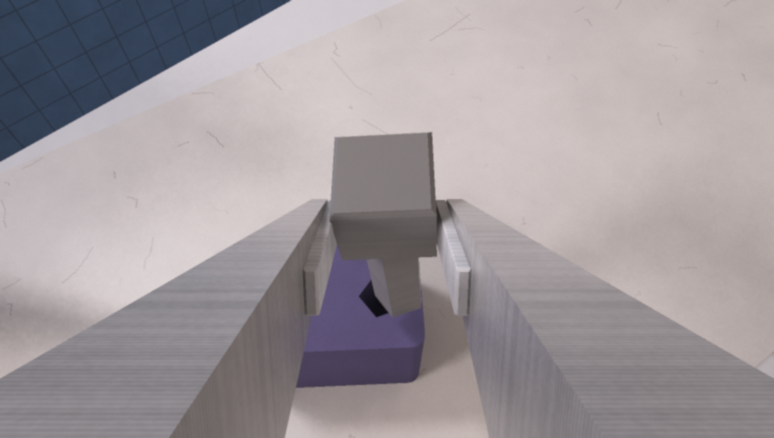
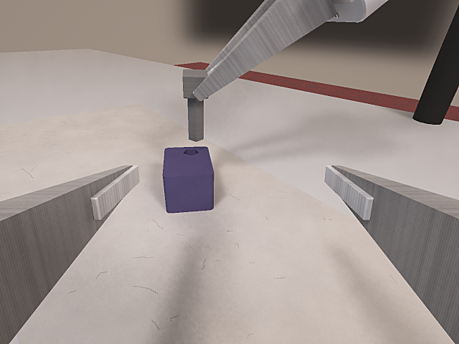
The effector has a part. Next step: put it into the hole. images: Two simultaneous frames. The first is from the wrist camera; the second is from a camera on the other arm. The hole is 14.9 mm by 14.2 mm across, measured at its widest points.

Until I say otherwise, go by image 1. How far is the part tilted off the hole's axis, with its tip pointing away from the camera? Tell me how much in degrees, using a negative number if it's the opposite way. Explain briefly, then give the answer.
If it were straight, the part would be seen about 25° from end-on
It's seen about 24° from end-on
Its upper end leans 25 - 24 = 1° toward the camera, so its tip points away from the camera
=> 1
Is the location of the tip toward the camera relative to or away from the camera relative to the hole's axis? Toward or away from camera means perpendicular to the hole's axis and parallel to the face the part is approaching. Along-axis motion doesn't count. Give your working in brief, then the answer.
Image 1: tip at (400, 294), hole at (383, 295)
Image 2: tip at (196, 138), hole at (190, 152)
Let g be the gap along the axis, d the offset away from image 1's camera, and s the offset to the right in image 1
s ≈ 5.3 mm
In image 1 it looks 0.2 mm out along the axis: 0.41 g + 0.91 d - 0.03 s = 0.2
In image 2 it looks 13.3 mm out along the axis: 0.9 g + 0.01 d + 0.43 s = 13.3
Solving: g = 12.3 mm, d = -5.1 mm
=> Toward
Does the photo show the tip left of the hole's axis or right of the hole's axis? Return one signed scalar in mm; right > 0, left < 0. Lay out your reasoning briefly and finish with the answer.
Tip at (400, 294), hole at (383, 295)
Gap along the axis ≈ 12.3 mm
Pushed straight in, it lands at (399, 310)
Its miss has a component of 16.8 px right
Scale that way ≈ 3.15 px/mm
Offset = 16.8 / 3.15 = 5.3 mm
=> 5.3
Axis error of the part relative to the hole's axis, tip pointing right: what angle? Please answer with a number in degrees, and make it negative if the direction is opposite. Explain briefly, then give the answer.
Tip at (400, 294)
50 mm back along its center line: (387, 203)
If it were straight, that would be at (404, 200)
The difference has a component of 17.6 px left
At about 4.5 px/mm, that's 17.6 / 4.5 = 3.9 mm
Its upper end leans asin(3.9 / 50) = 4° that way, so its tip points right
=> 4
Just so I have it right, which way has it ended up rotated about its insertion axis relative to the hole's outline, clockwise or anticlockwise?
Clockwise
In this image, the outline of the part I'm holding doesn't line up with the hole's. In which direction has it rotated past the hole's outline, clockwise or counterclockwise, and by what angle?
Clockwise, 3°.
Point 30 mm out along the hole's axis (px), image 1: (382, 250)
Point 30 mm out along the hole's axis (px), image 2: (189, 122)
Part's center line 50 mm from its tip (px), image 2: (195, 86)
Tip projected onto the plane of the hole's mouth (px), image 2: (196, 149)
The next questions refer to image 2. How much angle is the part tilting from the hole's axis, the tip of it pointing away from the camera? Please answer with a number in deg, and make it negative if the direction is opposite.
5
